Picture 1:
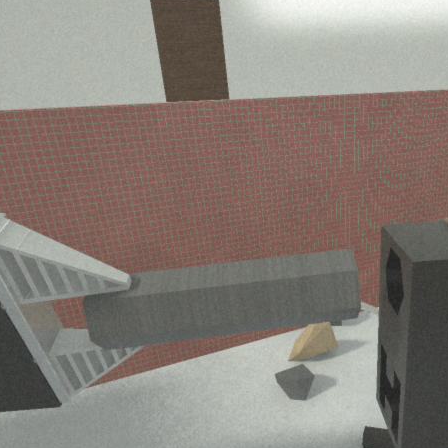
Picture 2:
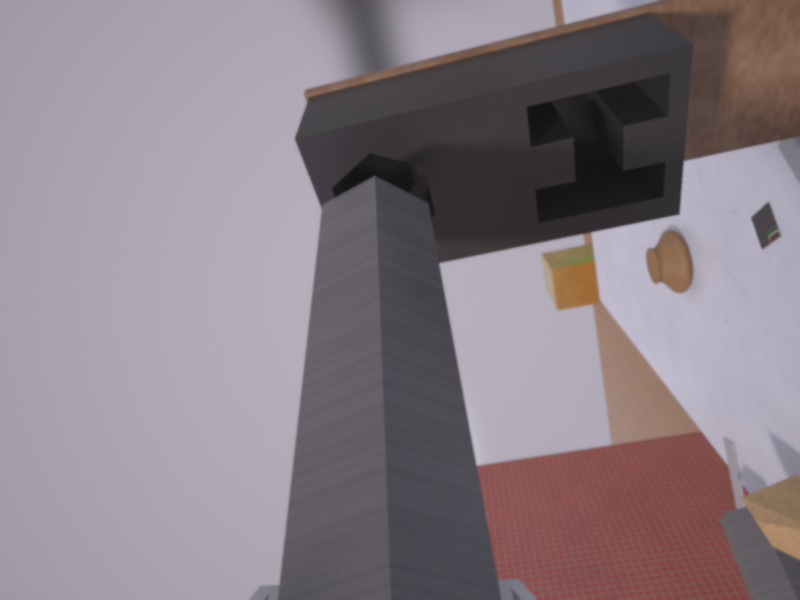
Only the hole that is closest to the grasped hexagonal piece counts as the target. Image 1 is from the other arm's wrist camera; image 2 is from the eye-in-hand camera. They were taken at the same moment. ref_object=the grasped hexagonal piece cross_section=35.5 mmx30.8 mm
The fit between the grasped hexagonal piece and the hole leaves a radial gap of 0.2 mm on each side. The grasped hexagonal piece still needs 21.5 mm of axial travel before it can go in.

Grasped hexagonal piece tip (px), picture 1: [354, 283]
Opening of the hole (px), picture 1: [394, 281]
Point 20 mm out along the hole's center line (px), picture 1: [355, 284]
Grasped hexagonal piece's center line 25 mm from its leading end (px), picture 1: [304, 289]
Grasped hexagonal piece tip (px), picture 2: [376, 230]
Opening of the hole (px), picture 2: [384, 201]
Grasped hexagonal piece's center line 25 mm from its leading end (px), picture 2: [377, 280]
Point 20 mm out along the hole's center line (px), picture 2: [383, 234]
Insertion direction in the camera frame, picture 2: [-0.02, -0.63, 0.78]
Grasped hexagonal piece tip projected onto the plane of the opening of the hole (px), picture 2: [377, 195]
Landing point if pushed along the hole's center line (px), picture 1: [395, 280]
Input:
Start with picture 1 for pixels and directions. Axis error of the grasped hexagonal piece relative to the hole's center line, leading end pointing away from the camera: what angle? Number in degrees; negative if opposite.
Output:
-1.3
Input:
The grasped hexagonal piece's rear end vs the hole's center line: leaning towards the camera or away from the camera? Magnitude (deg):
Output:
1.3 deg away
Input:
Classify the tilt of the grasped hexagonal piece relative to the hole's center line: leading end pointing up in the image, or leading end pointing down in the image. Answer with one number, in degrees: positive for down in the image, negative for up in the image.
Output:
-2.4
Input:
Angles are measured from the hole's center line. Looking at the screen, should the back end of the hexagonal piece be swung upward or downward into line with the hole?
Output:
upward
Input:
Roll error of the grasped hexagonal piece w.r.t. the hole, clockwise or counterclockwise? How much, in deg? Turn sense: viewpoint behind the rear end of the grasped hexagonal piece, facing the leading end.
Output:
14.4 deg clockwise
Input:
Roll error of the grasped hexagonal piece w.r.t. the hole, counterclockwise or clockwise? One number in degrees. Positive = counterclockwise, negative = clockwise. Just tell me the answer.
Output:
-14.4
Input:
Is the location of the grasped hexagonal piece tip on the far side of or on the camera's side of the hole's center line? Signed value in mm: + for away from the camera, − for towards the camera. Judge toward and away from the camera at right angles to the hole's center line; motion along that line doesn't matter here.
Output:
-3
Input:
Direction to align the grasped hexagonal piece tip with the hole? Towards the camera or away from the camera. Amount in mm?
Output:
3 mm away
